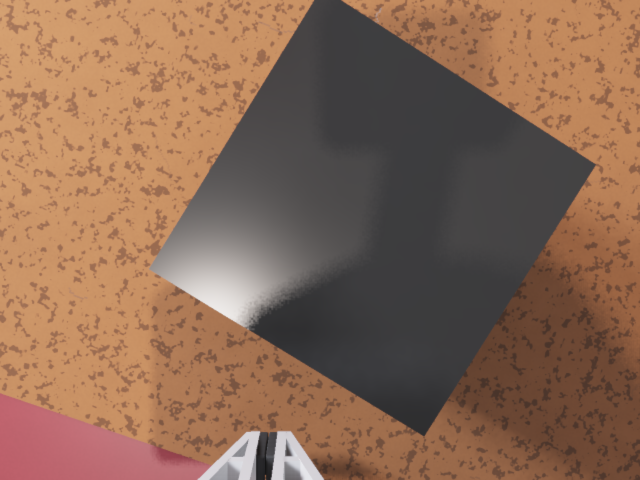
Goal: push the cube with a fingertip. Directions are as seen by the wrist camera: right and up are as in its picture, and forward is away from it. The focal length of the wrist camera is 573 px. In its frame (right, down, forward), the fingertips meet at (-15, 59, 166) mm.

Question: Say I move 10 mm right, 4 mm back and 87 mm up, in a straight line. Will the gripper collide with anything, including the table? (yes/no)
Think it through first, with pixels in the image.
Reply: Path of the gripper's tip: (268, 442) to (302, 139)
Height above the table: 13 mm to 13 mm
After 25 mm, a finger hits the cube at (365, 398).
Answer: yes

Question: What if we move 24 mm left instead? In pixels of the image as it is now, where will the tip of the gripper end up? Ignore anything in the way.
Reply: (184, 442)

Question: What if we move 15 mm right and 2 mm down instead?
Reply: (320, 449)

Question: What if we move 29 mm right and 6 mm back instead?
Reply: (369, 449)
